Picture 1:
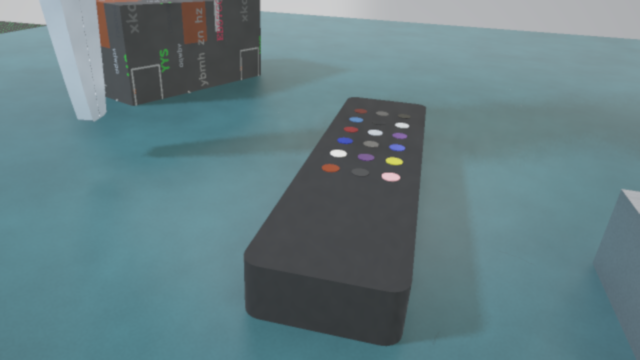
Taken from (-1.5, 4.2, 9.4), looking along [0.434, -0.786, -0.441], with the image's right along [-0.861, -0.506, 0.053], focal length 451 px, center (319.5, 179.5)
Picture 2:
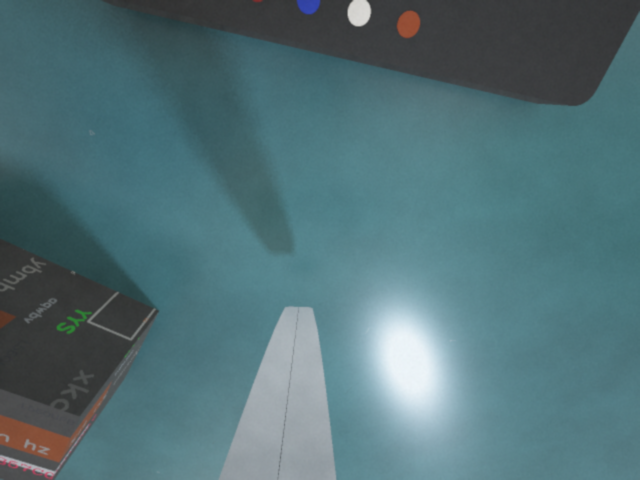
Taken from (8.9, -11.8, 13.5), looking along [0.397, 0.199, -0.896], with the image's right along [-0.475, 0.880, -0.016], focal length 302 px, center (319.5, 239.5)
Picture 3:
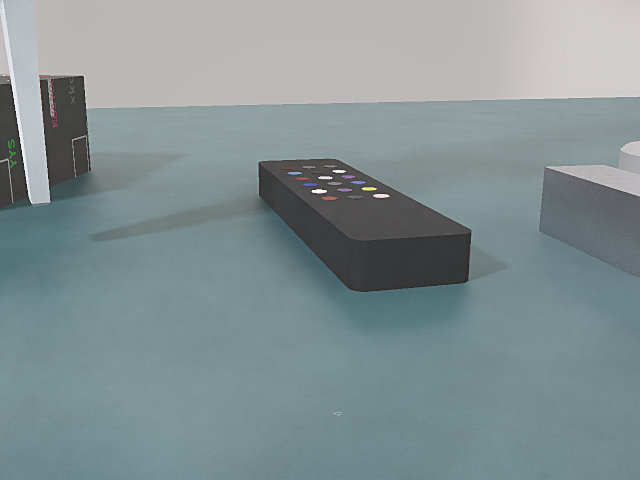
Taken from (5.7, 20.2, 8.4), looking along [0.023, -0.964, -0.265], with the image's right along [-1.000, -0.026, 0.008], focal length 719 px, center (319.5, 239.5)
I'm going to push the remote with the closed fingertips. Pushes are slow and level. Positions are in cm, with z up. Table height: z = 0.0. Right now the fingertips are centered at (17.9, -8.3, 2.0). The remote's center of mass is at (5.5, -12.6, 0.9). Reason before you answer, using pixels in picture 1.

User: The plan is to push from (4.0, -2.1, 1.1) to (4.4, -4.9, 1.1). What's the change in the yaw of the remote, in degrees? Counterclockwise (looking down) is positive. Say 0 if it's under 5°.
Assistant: Center of mass: (365, 173)
Path: (238, 336) to (289, 270)
Looking along the push, its line passes 0.1 cm right of the center of mass.
That leaves almost no lever to turn it.
Answer: 0
